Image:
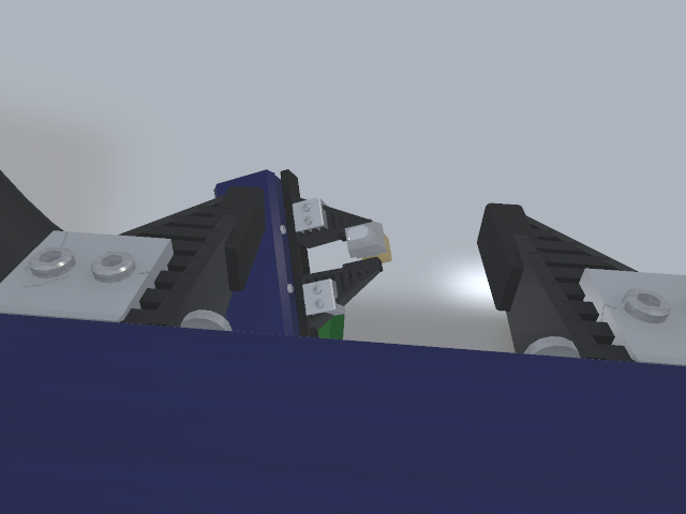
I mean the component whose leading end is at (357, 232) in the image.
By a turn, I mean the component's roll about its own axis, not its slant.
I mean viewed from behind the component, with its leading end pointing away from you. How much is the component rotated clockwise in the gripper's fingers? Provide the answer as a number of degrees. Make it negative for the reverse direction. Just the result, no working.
0

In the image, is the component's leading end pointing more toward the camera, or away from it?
Toward
